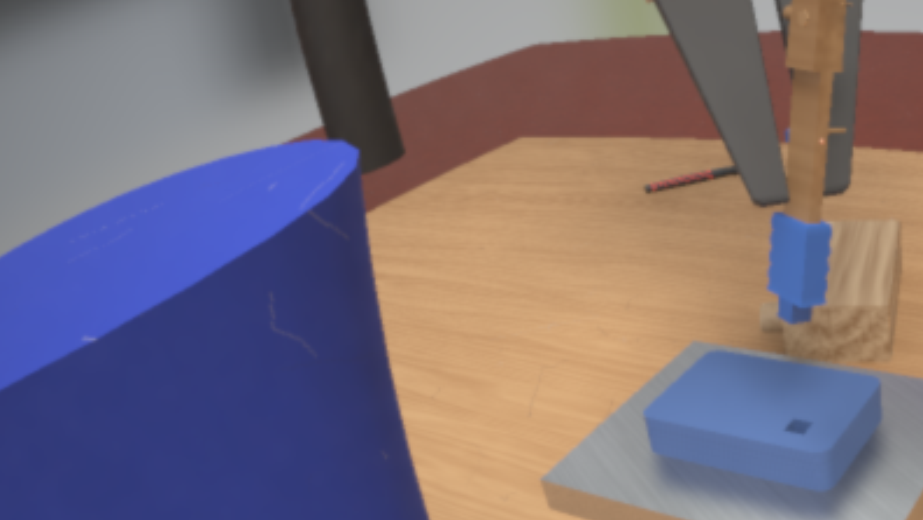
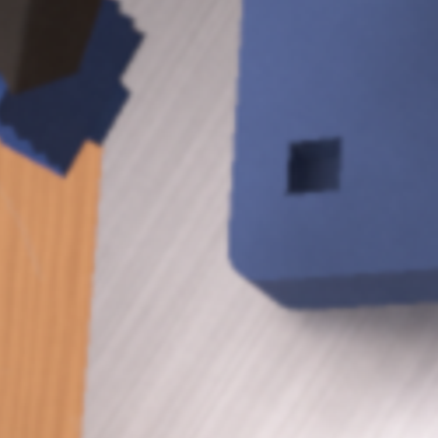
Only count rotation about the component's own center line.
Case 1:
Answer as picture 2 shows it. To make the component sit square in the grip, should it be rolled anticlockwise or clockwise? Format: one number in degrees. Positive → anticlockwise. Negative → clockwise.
-27
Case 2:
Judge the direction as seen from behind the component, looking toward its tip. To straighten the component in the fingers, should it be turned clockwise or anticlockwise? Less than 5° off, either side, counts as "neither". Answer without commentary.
clockwise
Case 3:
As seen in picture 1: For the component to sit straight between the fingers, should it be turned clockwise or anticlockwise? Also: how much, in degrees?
27° clockwise
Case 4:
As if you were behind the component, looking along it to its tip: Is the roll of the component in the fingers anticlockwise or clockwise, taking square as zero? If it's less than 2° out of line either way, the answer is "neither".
anticlockwise
